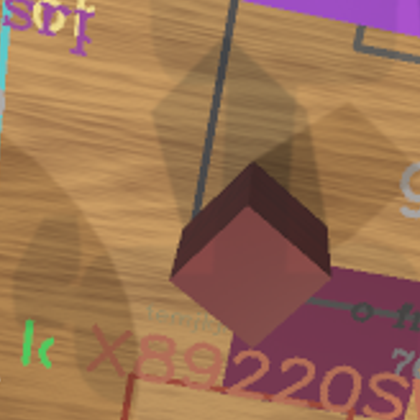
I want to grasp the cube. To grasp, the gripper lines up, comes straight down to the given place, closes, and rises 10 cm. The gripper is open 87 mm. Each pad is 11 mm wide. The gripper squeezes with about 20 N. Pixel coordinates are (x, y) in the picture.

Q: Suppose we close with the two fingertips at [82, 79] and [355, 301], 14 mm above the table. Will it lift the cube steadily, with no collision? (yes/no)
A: yes
